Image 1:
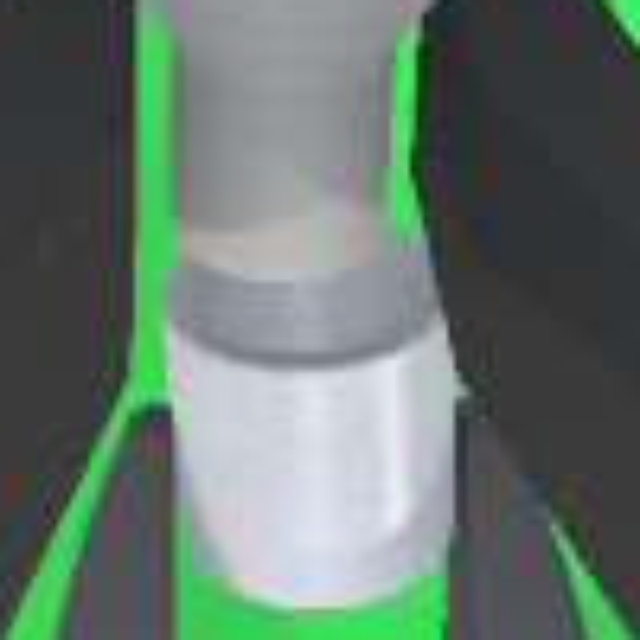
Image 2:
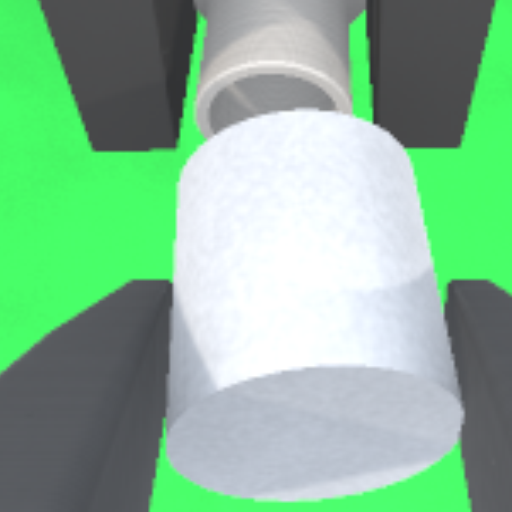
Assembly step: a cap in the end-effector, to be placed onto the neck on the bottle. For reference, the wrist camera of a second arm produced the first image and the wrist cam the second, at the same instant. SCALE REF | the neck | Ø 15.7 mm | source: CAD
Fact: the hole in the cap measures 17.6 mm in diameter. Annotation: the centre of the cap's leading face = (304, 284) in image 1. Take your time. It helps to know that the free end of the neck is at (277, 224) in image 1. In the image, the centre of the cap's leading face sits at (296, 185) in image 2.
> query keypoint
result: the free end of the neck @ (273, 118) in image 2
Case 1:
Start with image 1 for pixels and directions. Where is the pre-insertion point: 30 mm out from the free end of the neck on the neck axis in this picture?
(267, 541)
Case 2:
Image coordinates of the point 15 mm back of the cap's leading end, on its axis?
(313, 441)
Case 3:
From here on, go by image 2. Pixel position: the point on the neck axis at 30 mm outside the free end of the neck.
(258, 447)
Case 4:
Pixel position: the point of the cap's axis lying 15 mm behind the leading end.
(308, 342)
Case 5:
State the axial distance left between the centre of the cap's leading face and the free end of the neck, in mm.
6.5
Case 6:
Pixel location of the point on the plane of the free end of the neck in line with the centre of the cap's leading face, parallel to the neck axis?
(297, 131)
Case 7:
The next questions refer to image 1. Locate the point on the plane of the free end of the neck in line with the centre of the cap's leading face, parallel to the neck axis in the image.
(307, 210)
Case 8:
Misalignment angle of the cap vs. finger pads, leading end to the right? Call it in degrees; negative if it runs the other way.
-4.5
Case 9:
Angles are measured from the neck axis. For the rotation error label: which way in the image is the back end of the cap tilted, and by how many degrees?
Right, 4.6°
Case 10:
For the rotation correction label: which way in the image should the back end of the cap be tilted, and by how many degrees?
Left, 4.6°
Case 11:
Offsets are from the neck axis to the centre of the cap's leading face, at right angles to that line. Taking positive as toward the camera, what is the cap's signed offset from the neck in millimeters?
-2.1 mm
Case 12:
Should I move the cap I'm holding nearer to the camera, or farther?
I should move it nearer.
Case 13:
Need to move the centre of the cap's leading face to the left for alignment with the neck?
yes
